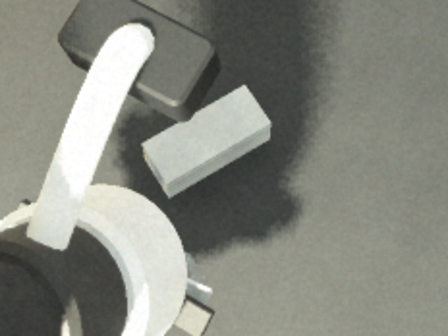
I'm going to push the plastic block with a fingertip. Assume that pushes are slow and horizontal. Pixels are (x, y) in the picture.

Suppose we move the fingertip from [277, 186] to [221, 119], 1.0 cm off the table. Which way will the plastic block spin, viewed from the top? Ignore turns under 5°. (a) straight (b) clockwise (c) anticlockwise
c
